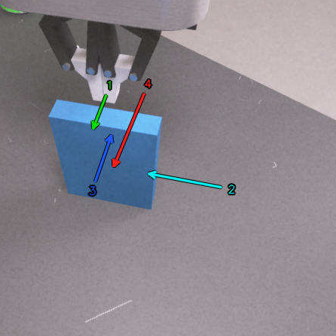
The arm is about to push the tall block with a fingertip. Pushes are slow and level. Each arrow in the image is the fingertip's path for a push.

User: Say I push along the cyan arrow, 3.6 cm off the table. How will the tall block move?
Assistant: It slides along with almost no turn.
